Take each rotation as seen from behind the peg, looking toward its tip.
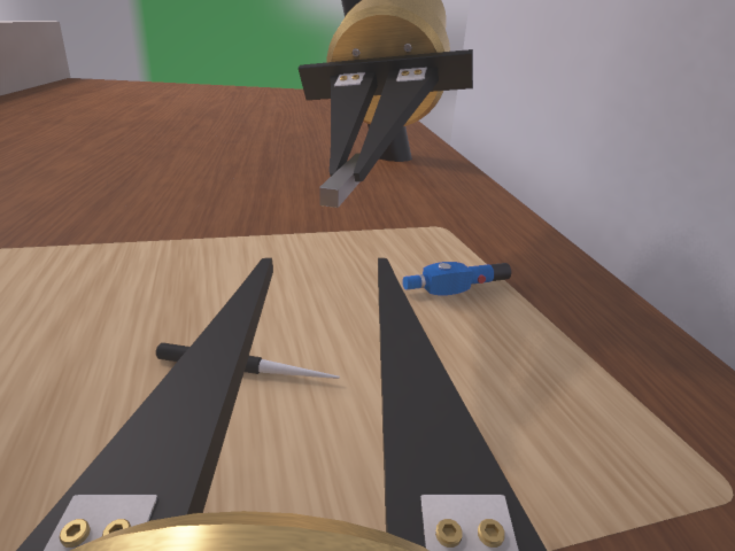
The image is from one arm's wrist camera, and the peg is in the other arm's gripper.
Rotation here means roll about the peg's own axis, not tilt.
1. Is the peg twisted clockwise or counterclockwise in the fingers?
counterclockwise
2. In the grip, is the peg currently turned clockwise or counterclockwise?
counterclockwise
